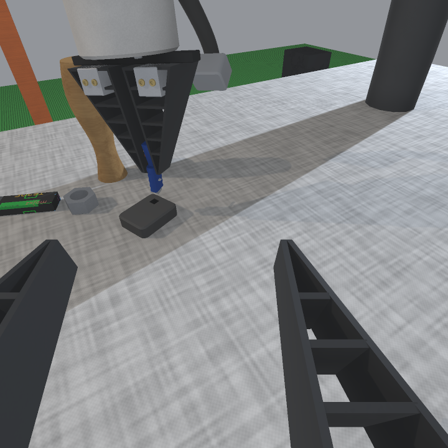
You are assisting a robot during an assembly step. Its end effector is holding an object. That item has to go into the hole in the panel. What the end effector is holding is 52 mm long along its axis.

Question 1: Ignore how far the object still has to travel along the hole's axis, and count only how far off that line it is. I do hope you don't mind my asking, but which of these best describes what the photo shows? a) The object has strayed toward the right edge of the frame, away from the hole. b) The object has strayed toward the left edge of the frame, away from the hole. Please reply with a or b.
a

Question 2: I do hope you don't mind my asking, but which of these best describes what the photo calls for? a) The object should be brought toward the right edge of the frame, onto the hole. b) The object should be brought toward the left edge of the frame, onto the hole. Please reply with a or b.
b

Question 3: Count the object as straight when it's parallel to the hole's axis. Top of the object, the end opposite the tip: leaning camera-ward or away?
Camera-ward

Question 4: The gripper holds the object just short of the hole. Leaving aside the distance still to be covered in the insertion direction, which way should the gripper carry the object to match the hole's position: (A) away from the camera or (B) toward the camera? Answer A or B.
A
